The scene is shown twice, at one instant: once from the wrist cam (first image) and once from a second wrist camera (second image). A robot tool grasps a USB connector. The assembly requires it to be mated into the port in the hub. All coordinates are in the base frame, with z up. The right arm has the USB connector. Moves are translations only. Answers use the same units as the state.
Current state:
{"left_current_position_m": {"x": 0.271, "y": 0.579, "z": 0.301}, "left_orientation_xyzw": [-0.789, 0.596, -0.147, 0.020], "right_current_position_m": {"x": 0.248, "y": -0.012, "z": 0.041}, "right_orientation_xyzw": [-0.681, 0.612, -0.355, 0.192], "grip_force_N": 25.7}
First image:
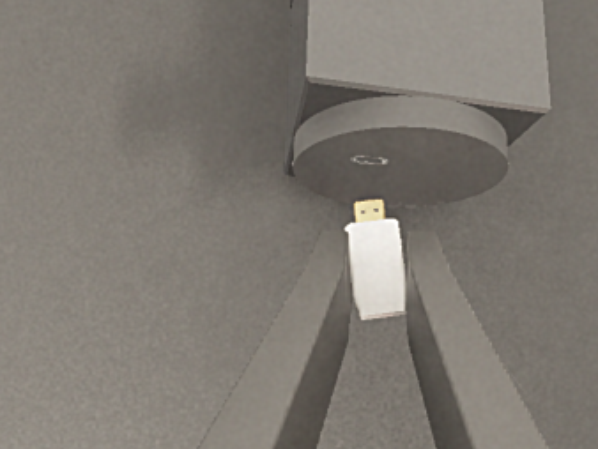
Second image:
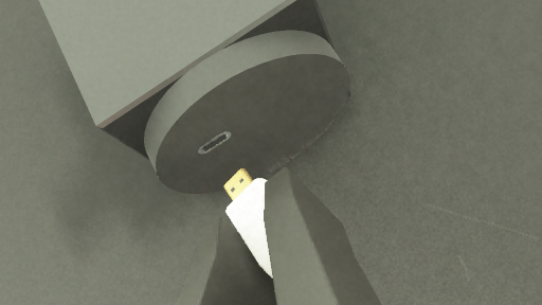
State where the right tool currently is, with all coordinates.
{"x": 0.248, "y": -0.012, "z": 0.041}
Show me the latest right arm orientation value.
[-0.681, 0.612, -0.355, 0.192]
